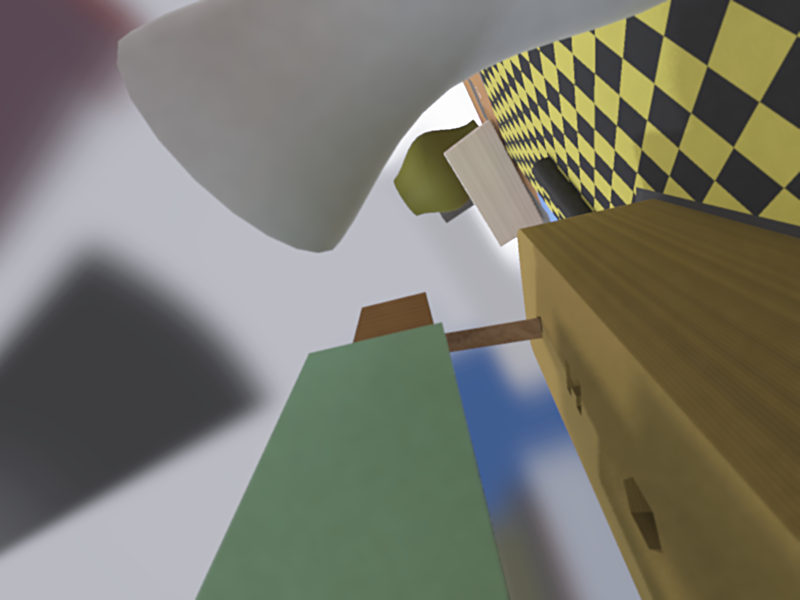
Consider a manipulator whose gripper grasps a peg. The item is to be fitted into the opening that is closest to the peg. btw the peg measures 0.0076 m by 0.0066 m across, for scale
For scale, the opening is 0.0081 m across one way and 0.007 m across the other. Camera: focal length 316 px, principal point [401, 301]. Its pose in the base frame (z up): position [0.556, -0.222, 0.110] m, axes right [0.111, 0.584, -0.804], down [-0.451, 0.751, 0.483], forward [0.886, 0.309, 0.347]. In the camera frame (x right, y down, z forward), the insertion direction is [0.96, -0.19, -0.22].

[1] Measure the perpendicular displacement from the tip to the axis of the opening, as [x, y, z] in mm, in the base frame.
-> [-0.1, -0.1, 0.0]
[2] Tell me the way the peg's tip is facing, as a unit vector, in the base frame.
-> [0.00, 0.35, -0.94]
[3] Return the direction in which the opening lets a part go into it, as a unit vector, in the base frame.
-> [0.00, 0.35, -0.94]
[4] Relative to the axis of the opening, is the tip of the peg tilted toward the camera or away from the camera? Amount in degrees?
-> 0 deg
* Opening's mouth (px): [539, 324]
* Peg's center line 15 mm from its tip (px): [491, 332]
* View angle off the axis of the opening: 80 deg
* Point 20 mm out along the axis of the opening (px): [476, 334]
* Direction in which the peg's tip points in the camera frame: [0.96, -0.19, -0.22]
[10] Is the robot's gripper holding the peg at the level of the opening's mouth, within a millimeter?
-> Yes
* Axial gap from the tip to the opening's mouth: 0.2 mm
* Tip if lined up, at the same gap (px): [539, 324]
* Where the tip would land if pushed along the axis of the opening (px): [539, 324]
